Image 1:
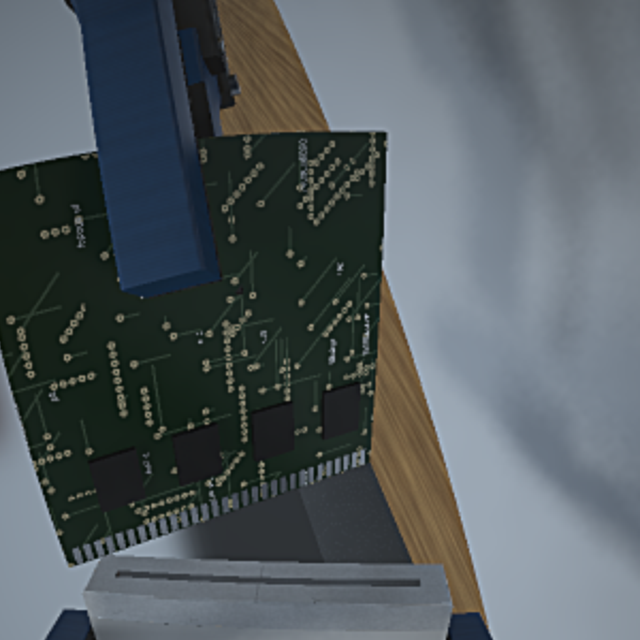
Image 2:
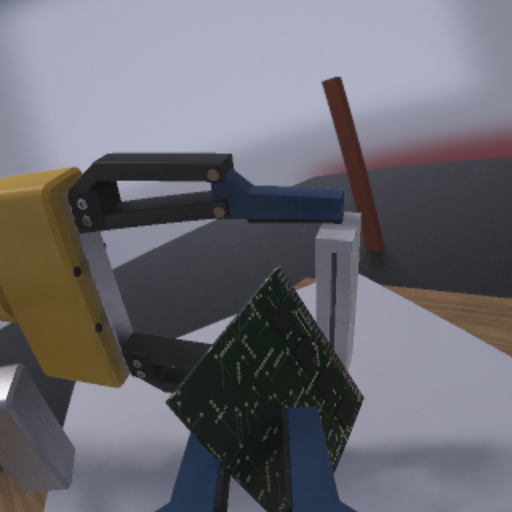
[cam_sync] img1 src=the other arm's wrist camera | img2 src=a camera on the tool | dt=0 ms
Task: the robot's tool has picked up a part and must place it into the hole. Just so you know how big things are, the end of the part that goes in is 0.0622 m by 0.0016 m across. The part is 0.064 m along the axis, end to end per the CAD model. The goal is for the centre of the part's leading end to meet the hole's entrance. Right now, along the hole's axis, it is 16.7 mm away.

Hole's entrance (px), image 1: x=264, y=580
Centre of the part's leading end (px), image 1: x=229, y=510
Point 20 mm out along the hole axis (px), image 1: x=261, y=495
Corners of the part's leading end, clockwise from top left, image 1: x=73, y=561, x=361, y=460, x=365, y=464, x=75, y=567
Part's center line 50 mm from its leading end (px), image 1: x=204, y=237
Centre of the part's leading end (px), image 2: x=324, y=337
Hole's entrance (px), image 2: x=332, y=322
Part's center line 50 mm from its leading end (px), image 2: x=264, y=445
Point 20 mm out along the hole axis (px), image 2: x=322, y=355
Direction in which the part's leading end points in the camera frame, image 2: [0.39, -0.53, 0.76]
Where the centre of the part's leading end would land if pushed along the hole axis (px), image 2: x=332, y=309
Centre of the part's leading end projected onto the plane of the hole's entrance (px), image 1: x=234, y=579
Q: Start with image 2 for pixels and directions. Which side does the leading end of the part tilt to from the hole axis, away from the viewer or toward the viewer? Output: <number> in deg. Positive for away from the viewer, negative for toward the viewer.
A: -1.6
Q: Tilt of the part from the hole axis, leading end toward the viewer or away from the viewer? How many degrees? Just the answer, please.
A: Toward, 1.6°
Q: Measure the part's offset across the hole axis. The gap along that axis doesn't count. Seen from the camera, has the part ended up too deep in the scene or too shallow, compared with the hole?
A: Too shallow
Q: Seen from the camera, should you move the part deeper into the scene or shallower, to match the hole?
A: Deeper
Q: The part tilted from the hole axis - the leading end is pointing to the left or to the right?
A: Right
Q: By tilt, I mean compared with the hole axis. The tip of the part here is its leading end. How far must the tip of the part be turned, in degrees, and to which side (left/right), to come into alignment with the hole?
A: 7.4 degrees, left
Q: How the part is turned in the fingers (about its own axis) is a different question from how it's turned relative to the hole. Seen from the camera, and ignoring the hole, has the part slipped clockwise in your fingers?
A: No
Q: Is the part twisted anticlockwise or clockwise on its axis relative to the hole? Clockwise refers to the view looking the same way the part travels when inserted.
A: Anticlockwise
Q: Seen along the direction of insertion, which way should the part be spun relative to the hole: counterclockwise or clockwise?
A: It should be spun clockwise.
